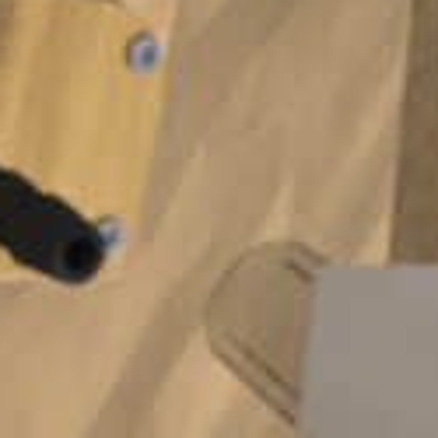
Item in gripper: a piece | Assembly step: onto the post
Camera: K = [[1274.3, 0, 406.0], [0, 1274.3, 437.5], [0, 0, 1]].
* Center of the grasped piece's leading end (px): (266, 306)
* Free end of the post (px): (80, 255)
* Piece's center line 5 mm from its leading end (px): (297, 330)
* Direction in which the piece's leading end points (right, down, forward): [-0.59, -0.49, 0.64]
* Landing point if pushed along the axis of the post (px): (95, 207)
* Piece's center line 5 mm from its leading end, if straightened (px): (305, 328)
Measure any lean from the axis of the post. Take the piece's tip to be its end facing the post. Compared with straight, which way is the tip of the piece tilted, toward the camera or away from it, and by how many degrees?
Away from the camera, 7.6°
